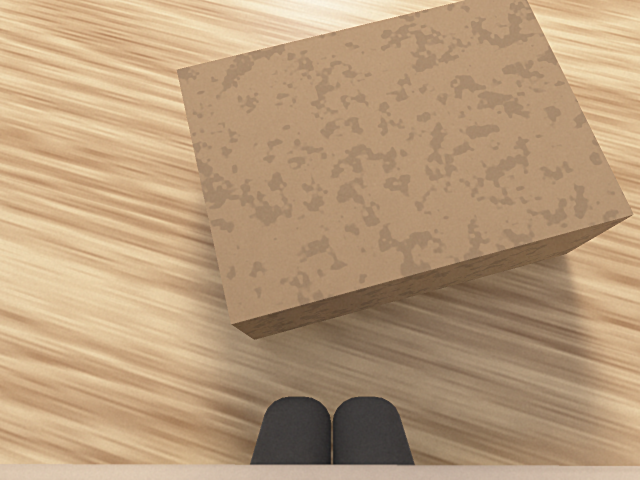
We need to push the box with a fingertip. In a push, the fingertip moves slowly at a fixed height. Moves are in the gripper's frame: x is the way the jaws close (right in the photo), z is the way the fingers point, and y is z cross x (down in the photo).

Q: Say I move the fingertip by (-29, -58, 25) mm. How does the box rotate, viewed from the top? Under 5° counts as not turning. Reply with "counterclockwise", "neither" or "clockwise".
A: clockwise
